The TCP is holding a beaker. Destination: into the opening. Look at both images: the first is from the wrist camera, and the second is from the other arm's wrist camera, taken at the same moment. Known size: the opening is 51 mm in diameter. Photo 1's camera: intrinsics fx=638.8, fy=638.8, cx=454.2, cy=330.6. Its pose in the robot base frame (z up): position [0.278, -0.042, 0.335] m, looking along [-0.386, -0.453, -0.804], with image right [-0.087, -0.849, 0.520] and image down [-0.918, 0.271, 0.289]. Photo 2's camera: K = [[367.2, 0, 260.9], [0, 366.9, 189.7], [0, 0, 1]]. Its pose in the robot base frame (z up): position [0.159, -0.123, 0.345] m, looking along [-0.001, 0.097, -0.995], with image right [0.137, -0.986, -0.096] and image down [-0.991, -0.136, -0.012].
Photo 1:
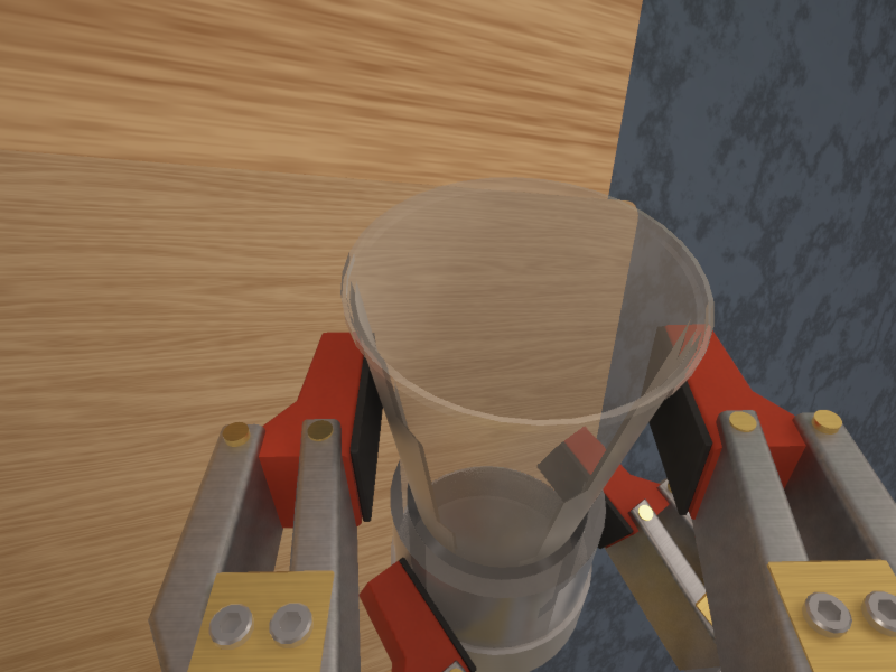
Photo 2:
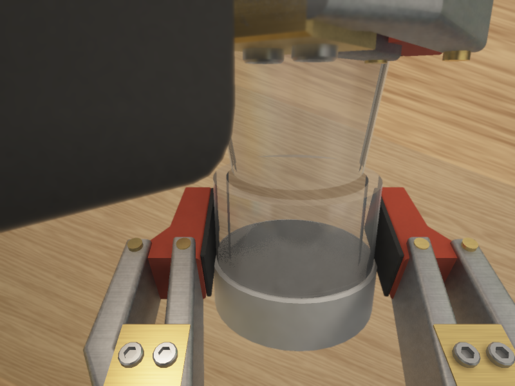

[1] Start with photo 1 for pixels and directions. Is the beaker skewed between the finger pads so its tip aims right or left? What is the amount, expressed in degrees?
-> left, 2 degrees
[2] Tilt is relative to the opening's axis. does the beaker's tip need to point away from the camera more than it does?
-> no
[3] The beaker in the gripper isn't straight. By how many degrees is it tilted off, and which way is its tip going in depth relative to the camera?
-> 2°, tip away from the camera
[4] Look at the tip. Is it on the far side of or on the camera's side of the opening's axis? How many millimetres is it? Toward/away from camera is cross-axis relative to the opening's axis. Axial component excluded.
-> 0 mm
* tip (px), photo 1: (498,485)
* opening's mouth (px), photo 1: (497,492)
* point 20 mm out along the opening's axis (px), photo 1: (502,449)
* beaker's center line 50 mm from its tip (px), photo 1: (513,366)
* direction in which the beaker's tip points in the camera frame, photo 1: [-0.02, 0.70, 0.71]
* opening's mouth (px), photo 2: (296,174)
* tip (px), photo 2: (296,166)
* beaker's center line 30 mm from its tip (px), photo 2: (297,80)
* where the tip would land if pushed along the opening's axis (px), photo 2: (296,174)
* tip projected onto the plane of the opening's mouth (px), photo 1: (498,492)
